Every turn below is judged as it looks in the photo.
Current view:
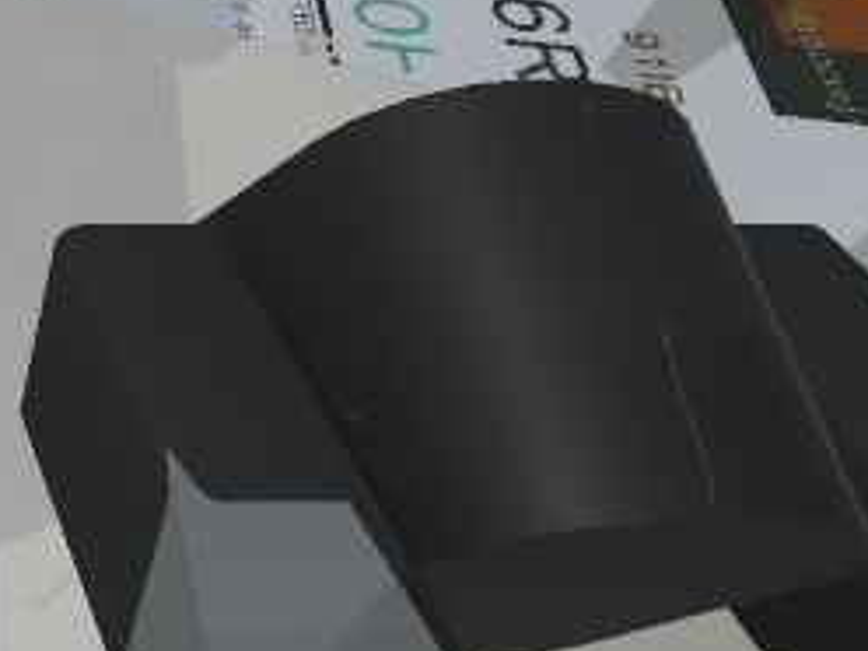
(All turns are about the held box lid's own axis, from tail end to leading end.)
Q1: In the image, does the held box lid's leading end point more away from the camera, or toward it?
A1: Away
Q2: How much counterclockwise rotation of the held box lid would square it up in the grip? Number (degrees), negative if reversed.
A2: 15
